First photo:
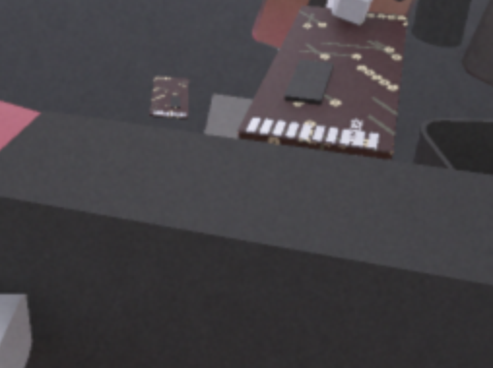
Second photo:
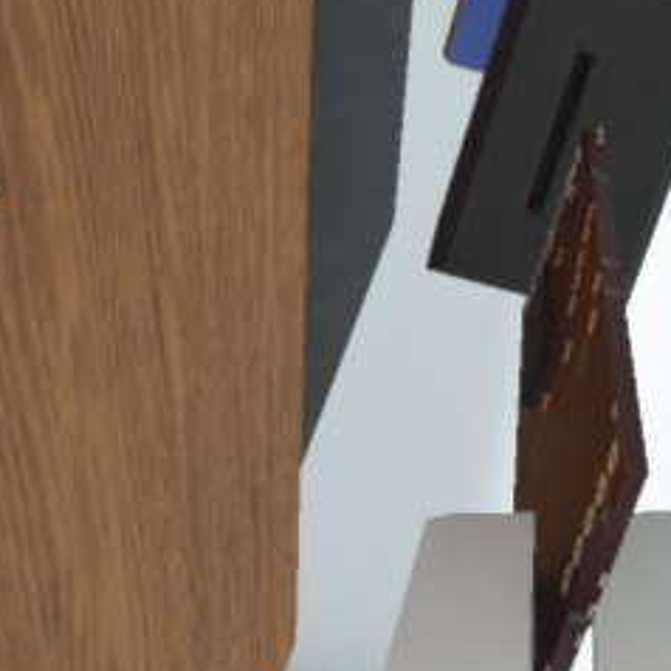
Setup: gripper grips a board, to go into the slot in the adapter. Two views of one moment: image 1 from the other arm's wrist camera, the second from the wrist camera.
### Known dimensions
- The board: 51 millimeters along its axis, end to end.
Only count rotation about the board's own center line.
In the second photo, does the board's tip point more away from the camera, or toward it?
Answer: Away
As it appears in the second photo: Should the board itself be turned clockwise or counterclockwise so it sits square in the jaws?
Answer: Counterclockwise
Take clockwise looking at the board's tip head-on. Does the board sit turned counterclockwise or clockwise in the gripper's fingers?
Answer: Counterclockwise
